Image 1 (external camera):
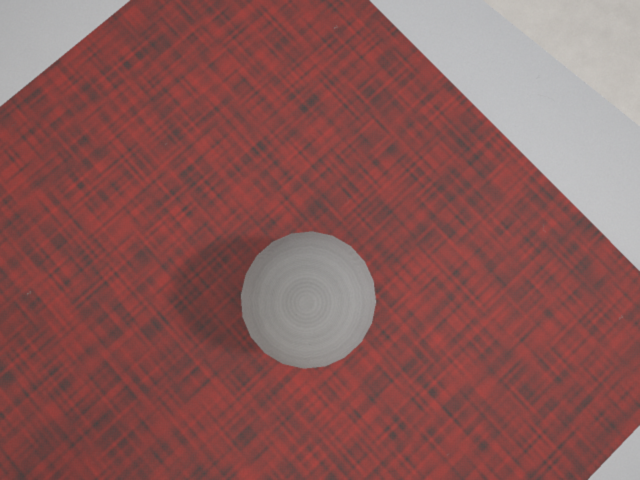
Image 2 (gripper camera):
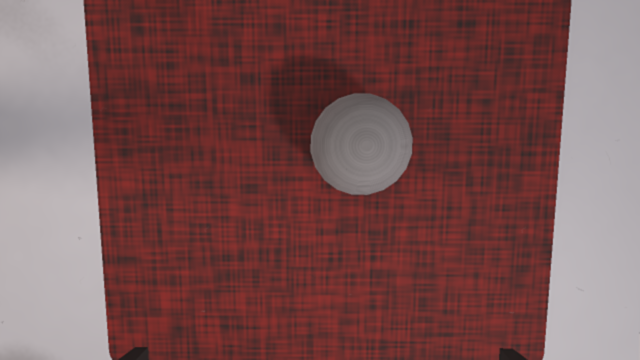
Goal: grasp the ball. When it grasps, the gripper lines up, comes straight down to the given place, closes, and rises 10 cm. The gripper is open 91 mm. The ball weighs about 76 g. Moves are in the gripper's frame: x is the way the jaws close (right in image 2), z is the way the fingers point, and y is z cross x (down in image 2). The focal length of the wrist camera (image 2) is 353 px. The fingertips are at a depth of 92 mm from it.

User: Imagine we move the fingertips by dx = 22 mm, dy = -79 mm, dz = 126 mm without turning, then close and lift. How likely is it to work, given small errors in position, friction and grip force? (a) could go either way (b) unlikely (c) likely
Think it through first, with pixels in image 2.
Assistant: Open fingertips: [282, 100] and [437, 99]
Their height above the table: 40 mm
Way in: clear.
The fingers overlap it by 11 mm from their tips.
They meet a corner or a slope.
That's too steep for friction to hold.
Answer: b
